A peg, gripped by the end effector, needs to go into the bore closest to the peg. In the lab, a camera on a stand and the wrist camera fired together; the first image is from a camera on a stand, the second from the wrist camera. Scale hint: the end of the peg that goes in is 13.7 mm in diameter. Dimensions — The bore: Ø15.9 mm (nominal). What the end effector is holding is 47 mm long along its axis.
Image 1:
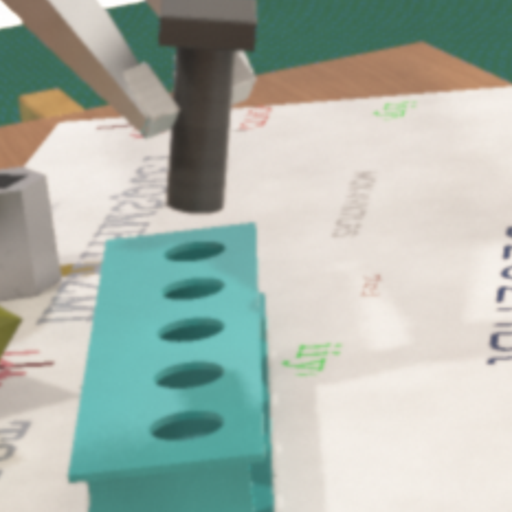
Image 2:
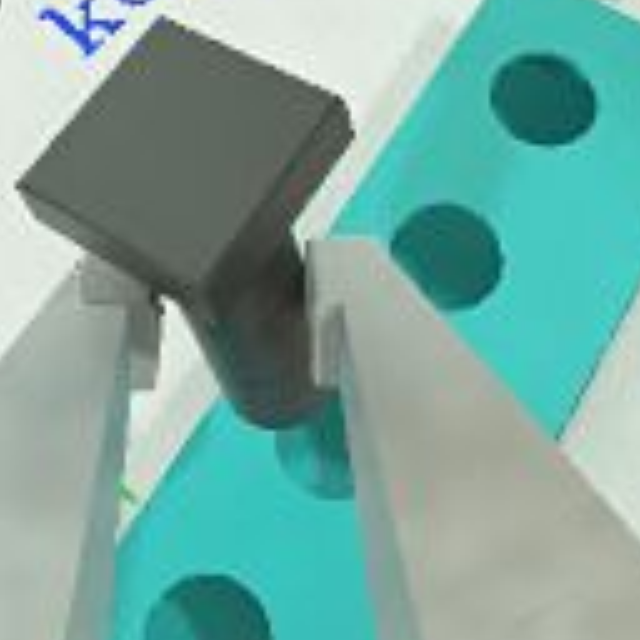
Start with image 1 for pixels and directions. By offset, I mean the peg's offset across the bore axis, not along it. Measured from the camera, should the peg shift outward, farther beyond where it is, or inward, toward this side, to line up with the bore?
Inward
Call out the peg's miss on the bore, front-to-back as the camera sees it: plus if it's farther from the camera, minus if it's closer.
+3 mm
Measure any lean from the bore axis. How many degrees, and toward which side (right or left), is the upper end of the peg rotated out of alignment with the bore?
11° to the right
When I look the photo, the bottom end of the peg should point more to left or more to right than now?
right
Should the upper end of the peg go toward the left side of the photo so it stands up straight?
Yes
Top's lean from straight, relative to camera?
3° toward the camera.
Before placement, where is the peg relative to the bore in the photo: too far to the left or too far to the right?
It's too far to the right.
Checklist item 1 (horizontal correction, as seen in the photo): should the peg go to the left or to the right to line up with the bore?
Left
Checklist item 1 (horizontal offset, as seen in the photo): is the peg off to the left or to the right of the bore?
Right
